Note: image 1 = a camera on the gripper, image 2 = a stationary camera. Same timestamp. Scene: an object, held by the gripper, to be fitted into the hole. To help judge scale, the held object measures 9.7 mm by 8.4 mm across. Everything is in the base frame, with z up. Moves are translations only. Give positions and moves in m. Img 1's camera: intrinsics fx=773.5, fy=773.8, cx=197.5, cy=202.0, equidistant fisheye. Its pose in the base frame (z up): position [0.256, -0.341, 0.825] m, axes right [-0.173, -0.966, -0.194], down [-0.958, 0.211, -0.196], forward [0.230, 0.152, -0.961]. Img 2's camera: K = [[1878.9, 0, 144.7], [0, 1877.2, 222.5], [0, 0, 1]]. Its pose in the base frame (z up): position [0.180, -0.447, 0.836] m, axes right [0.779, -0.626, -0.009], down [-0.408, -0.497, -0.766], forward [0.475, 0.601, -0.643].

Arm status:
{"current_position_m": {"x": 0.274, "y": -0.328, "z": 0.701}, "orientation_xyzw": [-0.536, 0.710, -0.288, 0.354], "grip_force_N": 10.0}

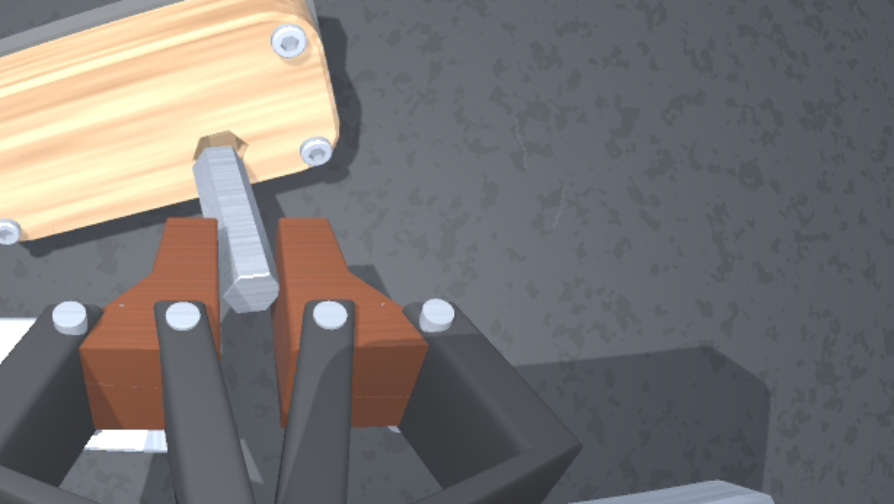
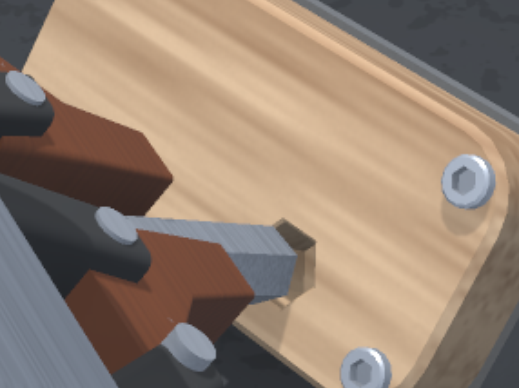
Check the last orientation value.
[-0.536, 0.710, -0.288, 0.354]
